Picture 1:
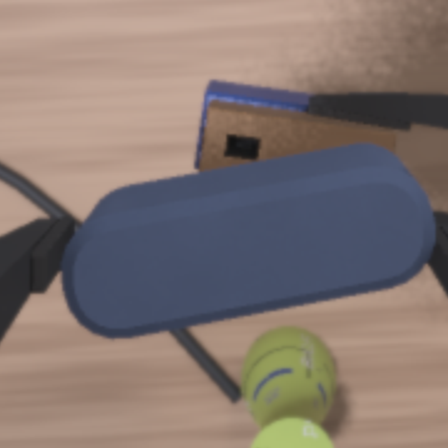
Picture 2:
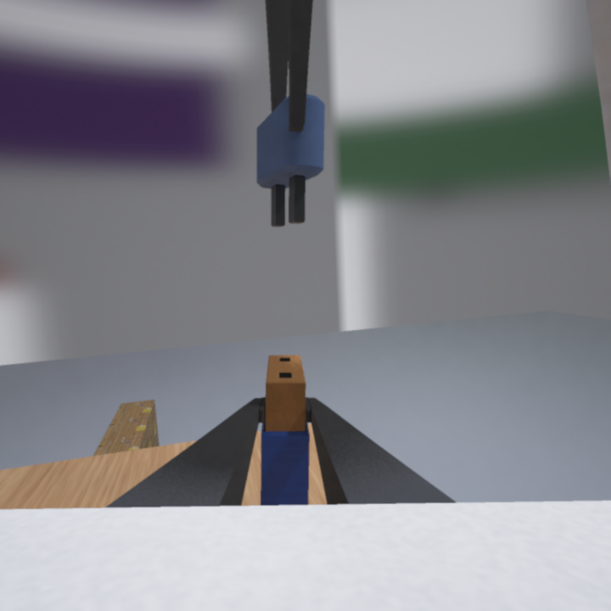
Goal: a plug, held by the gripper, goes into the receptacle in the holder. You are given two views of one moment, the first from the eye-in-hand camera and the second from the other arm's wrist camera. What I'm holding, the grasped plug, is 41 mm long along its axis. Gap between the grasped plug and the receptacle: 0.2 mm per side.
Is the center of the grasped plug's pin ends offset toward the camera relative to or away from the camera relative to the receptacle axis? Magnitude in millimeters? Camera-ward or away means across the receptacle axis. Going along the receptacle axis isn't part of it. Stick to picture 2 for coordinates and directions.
Away, 9 mm
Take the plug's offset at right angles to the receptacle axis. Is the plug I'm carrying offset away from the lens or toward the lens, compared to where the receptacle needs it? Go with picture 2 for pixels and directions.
It's offset away from the lens.
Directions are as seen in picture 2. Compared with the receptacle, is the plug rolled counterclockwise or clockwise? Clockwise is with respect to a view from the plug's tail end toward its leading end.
Counterclockwise
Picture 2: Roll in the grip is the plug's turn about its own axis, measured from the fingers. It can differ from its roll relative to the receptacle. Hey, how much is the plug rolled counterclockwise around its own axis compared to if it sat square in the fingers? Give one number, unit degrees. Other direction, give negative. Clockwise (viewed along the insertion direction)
11
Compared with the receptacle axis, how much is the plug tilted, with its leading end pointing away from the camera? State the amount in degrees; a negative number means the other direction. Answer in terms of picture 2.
0
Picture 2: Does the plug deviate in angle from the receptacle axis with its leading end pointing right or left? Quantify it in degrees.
0 degrees
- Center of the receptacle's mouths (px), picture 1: [297, 154]
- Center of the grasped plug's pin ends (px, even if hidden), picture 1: [251, 195]
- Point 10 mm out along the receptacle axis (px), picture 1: [299, 162]
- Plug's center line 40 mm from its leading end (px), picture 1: [249, 253]
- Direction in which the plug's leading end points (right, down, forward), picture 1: [-0.05, 0.05, 1.00]
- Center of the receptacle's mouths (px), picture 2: [285, 366]
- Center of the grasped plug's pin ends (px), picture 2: [286, 224]
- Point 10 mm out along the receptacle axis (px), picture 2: [285, 341]
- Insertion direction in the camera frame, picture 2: [-0.02, 0.99, 0.12]
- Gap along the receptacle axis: 54 mm
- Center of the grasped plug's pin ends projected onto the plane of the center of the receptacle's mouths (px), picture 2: [285, 360]
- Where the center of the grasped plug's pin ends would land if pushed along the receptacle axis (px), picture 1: [252, 147]
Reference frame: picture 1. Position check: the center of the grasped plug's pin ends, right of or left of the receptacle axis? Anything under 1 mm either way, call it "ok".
Left
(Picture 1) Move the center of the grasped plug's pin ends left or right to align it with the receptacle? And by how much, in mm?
Right, 9 mm
